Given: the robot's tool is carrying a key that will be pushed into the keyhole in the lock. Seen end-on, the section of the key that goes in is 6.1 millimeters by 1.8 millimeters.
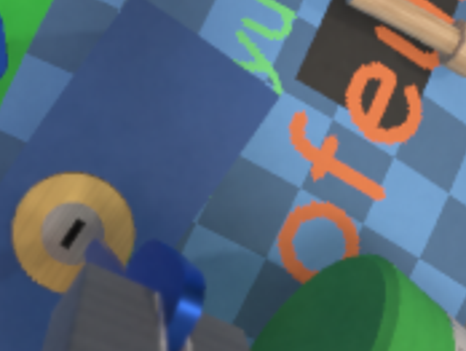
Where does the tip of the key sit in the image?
[90, 250]
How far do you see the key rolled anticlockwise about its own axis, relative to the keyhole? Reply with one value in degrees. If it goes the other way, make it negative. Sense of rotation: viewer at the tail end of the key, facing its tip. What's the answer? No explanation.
9
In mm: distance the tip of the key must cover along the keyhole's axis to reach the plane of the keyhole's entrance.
Unclear from nearly end-on: probably 0 to 11 mm. A side view would settle it.
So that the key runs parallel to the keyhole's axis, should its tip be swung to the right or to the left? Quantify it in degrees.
Right, 11°
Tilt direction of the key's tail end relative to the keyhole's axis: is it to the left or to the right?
Right
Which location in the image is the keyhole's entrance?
[72, 233]
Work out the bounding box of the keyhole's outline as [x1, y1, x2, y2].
[58, 217, 86, 250]
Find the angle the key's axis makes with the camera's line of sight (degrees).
18°
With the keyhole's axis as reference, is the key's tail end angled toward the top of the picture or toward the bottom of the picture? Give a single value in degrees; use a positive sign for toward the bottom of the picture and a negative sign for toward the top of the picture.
8
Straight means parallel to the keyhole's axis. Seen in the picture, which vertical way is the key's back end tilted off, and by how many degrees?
Down, 8°
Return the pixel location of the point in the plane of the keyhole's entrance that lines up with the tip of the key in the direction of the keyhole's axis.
[91, 246]
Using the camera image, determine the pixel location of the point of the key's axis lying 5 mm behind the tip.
[95, 258]
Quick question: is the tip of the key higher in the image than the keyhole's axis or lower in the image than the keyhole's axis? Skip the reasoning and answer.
Lower
